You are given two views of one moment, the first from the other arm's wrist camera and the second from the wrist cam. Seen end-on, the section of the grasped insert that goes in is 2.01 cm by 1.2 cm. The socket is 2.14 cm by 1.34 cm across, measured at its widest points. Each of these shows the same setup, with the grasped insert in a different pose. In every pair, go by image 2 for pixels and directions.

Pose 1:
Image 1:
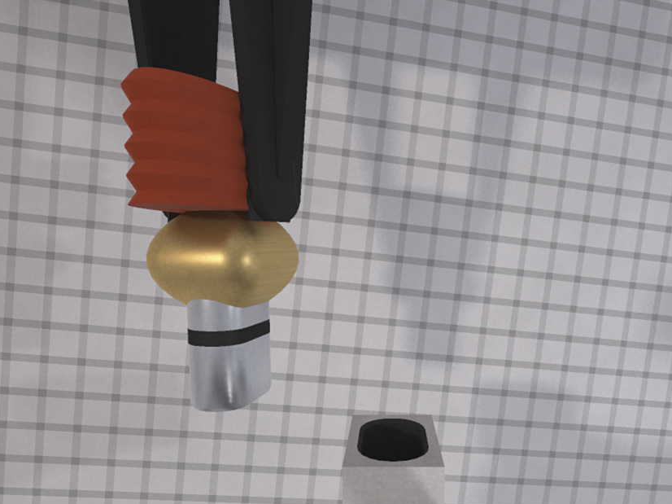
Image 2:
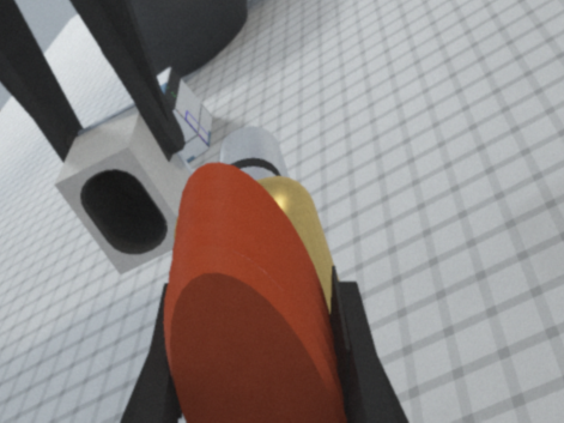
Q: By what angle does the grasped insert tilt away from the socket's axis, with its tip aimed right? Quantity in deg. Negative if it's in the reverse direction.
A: 0.0

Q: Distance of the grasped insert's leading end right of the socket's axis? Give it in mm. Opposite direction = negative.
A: 27

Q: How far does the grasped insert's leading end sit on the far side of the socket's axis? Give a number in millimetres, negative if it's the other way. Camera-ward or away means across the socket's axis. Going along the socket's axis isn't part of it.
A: -21

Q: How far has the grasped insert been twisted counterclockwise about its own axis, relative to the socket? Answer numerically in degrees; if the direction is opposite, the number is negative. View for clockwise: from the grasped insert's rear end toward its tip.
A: -12.1

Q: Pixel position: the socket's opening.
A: (124, 212)

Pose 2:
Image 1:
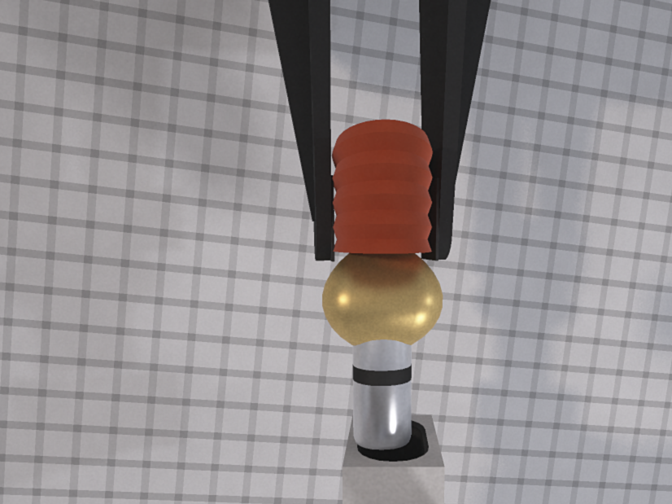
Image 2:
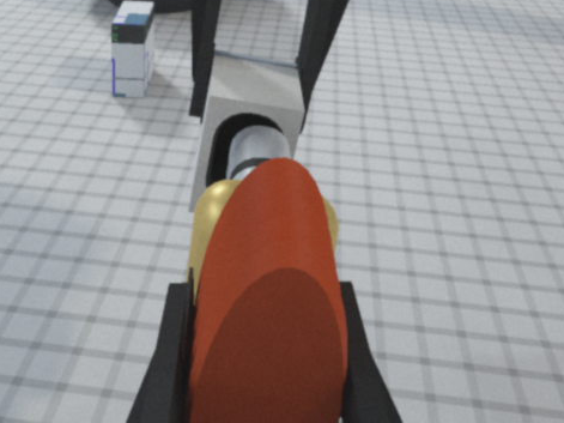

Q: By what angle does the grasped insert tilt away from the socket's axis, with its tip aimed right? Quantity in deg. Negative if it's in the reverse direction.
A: 0.0

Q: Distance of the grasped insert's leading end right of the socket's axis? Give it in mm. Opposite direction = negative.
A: 2

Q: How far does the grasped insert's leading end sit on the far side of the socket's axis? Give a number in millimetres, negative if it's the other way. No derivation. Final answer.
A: 0

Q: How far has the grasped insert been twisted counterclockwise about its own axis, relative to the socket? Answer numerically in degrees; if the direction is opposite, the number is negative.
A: 2.8

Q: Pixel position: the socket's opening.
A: (244, 162)

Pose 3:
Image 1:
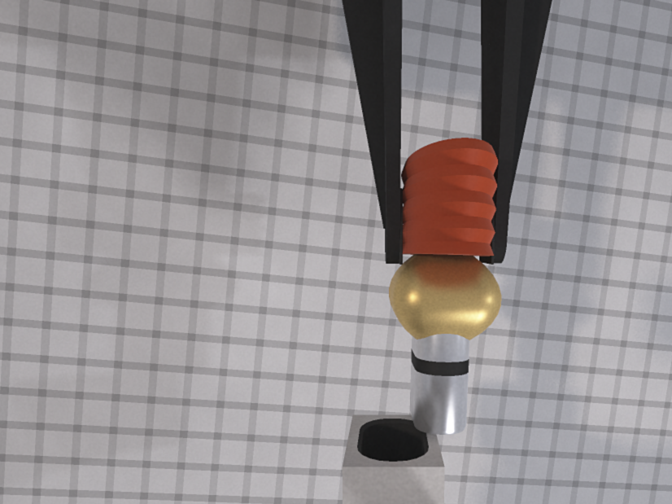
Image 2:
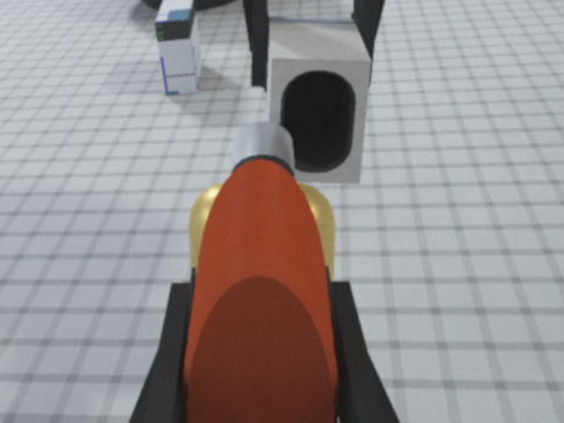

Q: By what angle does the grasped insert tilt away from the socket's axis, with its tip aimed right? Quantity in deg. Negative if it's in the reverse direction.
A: 1.8

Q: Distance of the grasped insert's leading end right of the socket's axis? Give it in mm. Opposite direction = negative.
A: -12

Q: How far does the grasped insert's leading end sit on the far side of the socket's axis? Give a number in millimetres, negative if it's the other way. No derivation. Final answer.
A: 7

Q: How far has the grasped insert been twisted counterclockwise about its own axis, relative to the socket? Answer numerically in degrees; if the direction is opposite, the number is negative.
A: 2.7

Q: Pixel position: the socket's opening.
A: (317, 122)

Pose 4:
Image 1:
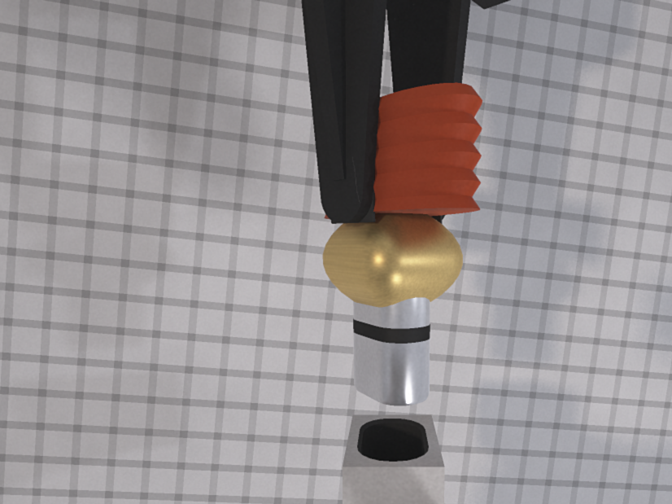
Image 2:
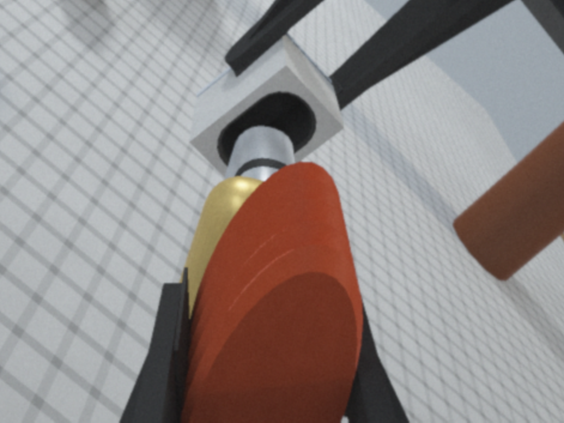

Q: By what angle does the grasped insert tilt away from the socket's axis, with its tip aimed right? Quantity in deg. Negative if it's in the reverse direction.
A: 0.0

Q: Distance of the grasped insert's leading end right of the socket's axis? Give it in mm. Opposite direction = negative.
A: -2

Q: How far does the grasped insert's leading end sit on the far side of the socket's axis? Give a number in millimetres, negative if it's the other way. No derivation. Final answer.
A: 2

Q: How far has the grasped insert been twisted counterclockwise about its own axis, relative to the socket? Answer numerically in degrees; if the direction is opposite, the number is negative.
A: 32.5

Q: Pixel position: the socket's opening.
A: (266, 135)
